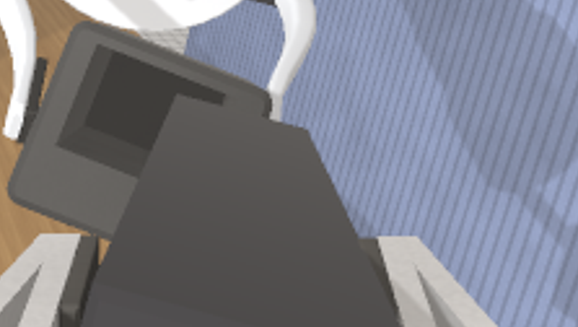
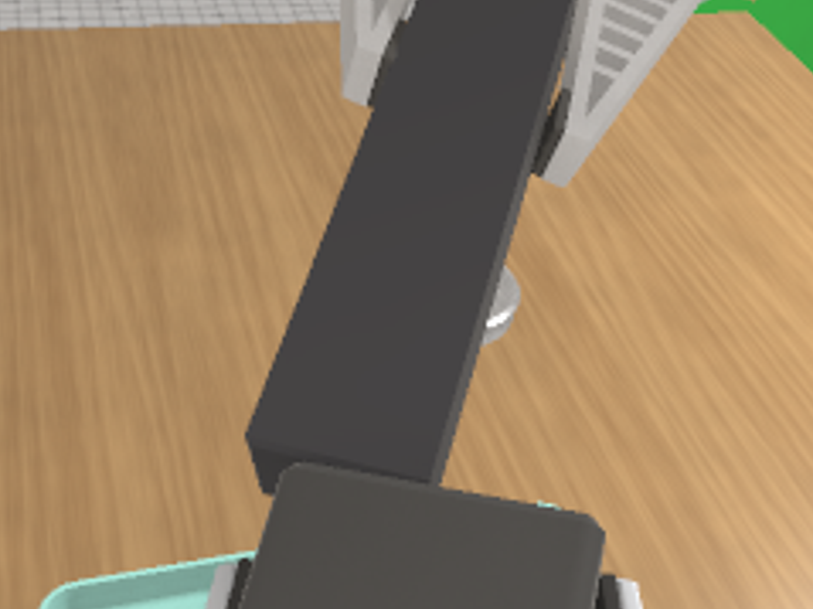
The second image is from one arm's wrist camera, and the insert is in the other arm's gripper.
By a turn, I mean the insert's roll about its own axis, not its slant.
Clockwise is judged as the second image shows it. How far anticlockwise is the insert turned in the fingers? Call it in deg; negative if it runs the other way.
14
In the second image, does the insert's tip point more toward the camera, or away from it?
Toward
